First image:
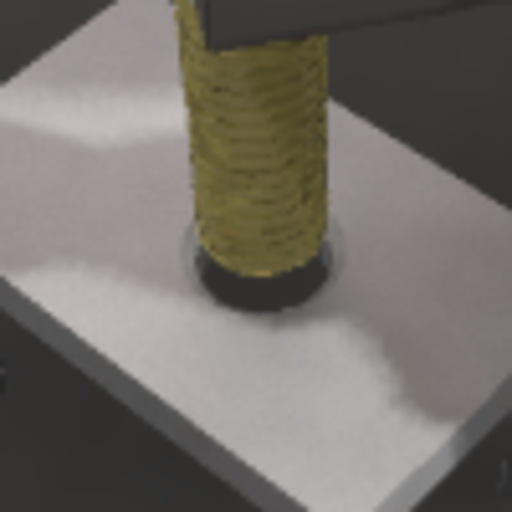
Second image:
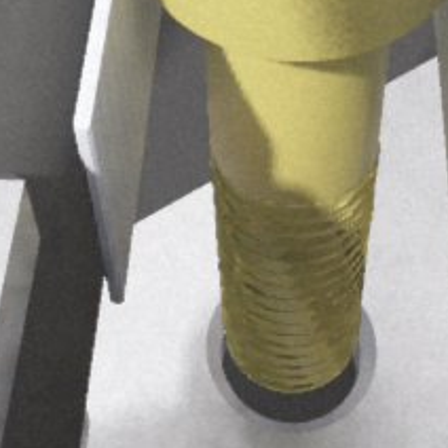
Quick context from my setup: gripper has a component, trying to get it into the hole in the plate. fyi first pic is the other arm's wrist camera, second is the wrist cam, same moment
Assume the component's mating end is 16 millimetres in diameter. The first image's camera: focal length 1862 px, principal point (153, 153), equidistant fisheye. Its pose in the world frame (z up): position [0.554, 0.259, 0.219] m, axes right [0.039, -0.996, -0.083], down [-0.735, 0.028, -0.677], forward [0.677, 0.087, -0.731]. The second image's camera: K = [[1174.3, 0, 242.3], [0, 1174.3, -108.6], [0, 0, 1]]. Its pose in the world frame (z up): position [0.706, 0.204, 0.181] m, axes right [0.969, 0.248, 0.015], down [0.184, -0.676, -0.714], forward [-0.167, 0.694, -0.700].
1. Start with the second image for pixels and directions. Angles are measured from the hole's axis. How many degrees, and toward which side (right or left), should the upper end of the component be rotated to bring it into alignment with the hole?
2° to the right
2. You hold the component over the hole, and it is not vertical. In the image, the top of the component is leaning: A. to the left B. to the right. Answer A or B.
A
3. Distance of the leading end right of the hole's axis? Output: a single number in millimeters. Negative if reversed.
-0.3
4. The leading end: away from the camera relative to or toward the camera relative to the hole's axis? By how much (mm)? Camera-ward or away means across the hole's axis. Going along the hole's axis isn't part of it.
toward, 0.1 mm
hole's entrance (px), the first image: (263, 249)
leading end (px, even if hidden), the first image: (262, 226)
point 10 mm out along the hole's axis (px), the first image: (260, 194)
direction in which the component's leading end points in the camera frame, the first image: [0.08, 0.65, 0.75]
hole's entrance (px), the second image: (291, 345)
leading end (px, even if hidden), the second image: (290, 327)
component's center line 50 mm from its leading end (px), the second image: (296, 60)
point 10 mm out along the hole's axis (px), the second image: (295, 305)
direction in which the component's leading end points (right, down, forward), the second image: [0.02, 0.72, 0.70]
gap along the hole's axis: 4.7 mm
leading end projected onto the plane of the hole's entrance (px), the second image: (288, 345)
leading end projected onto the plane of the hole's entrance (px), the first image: (264, 251)
